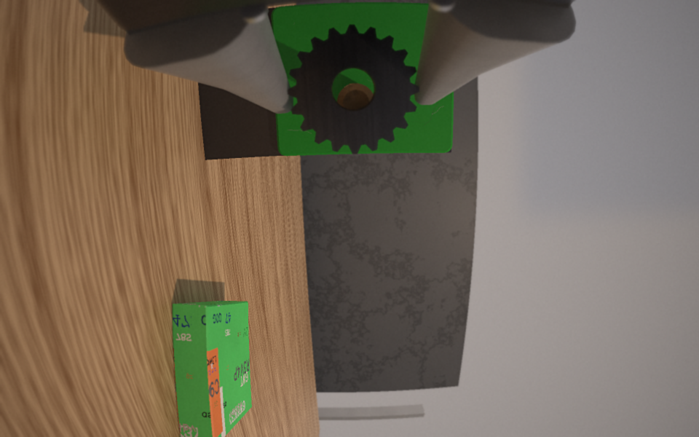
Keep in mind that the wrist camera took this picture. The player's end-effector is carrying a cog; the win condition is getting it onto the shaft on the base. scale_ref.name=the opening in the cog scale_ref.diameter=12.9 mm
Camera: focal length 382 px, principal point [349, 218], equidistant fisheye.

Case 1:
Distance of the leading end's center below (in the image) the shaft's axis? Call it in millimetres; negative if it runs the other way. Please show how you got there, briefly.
Leading end at [353, 88], shaft at [356, 102]
Gap along the axis ≈ 1.6 mm
Pushed straight on, it lands at [353, 88]
Its miss has a component of 13.5 px up in the image
Scale that way ≈ 3.14 px/mm
Offset = 13.5 / 3.14 = 4.3 mm
Final answer: -4.3

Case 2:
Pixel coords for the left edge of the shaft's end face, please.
[343, 102]

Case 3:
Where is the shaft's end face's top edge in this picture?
[356, 89]

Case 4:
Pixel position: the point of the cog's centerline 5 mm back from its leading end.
[353, 89]

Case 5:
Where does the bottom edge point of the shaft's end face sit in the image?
[356, 115]

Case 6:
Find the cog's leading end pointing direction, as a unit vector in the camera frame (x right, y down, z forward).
[-0.01, -0.35, 0.94]

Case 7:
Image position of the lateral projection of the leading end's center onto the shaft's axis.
[356, 102]

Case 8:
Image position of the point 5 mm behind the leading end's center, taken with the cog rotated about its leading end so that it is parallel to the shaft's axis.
[353, 89]
